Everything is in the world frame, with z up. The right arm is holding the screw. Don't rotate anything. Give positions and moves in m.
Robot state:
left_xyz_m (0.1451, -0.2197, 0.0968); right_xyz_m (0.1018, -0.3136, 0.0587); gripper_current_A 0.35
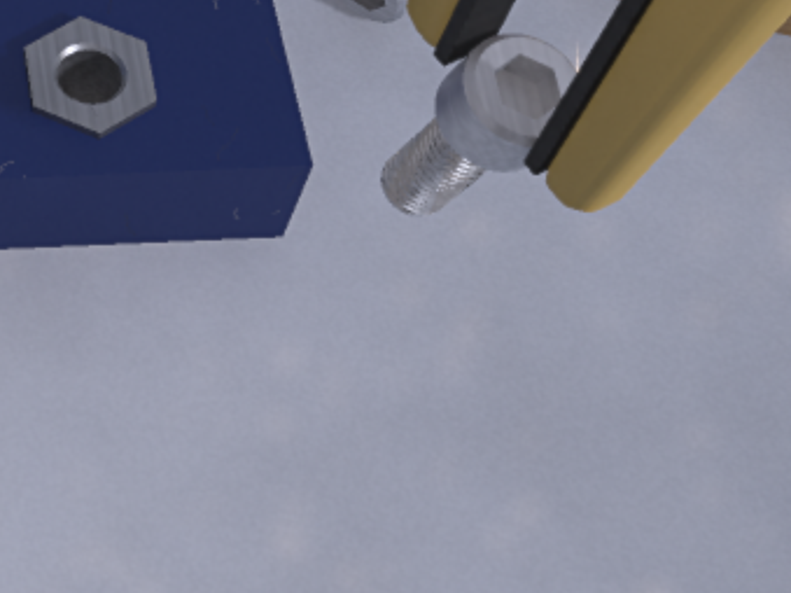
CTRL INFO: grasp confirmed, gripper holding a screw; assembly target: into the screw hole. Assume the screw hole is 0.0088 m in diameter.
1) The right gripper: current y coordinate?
-0.3136 m
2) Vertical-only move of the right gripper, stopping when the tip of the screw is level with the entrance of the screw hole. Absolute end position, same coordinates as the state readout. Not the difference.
(0.1018, -0.3136, 0.0362)
